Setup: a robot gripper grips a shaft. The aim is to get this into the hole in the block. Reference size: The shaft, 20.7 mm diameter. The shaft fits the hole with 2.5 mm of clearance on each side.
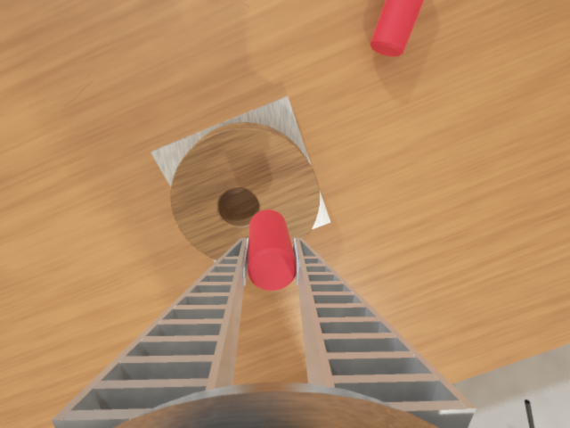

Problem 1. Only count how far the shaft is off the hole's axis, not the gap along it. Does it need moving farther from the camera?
No.
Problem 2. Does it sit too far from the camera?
Yes.
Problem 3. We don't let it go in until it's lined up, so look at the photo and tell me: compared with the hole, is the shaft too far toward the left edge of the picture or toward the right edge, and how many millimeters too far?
Toward the right edge, 17.0 mm
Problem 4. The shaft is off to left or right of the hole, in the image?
Right
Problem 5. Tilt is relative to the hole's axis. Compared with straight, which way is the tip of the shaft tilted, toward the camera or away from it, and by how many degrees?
Away from the camera, 3°
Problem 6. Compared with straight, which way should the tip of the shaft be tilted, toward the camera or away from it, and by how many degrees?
Toward the camera, 3°
